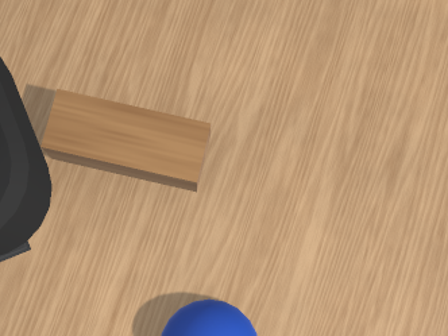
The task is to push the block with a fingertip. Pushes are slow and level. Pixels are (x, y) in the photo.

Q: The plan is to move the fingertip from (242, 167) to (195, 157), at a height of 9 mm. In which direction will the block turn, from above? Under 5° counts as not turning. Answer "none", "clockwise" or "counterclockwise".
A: none
